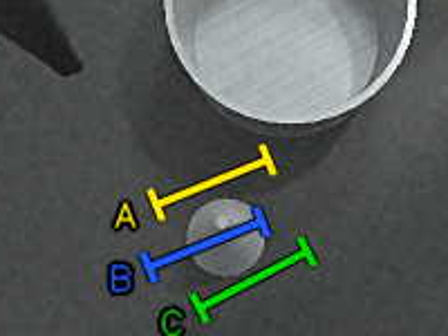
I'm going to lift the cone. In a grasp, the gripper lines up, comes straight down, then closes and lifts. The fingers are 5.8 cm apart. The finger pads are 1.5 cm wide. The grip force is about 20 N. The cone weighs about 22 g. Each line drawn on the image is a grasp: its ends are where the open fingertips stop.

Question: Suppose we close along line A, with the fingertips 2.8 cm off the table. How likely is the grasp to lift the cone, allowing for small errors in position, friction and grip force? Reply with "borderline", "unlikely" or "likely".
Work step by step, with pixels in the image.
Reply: Open fingertips: [156, 204] and [267, 159]
Way in: clear.
Between the pads: nothing. They close 0.6 cm to the side of it.
Answer: unlikely
